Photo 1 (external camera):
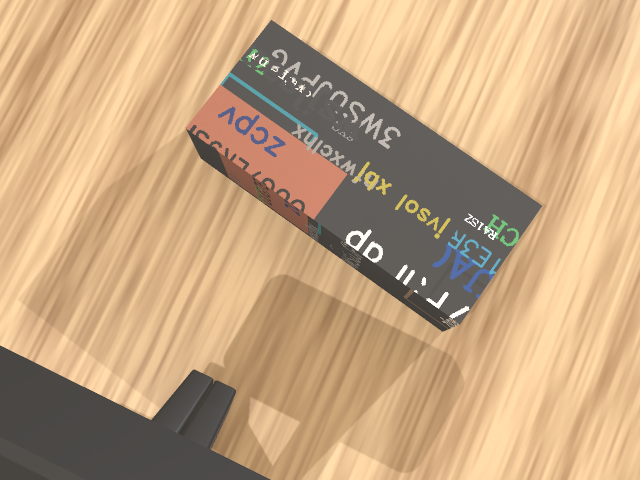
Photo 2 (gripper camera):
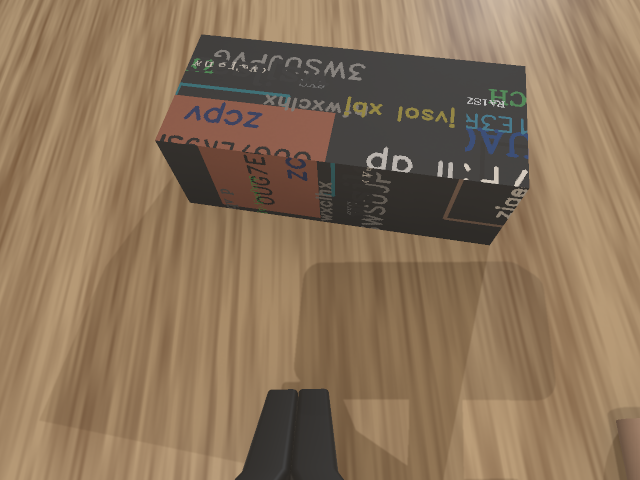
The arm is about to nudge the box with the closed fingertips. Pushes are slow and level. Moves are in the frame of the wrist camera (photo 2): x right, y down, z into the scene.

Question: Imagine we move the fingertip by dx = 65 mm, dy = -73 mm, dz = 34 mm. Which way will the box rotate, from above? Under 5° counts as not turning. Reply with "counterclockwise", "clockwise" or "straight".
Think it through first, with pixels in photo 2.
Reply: The push goes from [299, 409] to [487, 165].
In photo 2, it goes mostly up.
The center of mass is at [345, 139]. Projected to the push's height, it's at [344, 152].
The push's line passes right of the center of mass.
Pushing up, right of the center of mass, turns it counterclockwise.
Answer: counterclockwise
